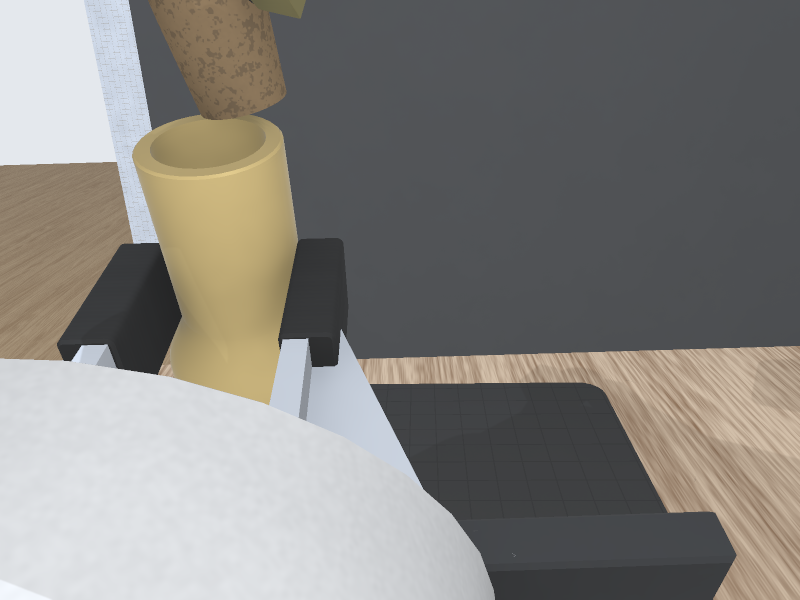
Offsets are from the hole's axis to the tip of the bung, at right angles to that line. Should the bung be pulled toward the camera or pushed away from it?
pulled

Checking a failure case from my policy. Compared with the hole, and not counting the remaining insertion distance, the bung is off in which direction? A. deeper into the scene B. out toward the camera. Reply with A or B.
A

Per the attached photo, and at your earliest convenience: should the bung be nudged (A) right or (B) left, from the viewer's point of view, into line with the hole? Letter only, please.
B

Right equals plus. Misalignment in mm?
7 mm

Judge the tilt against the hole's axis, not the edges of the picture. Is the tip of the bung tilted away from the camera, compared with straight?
No

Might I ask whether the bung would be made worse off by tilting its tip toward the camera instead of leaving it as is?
Yes

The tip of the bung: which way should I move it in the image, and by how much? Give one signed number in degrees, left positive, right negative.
9°
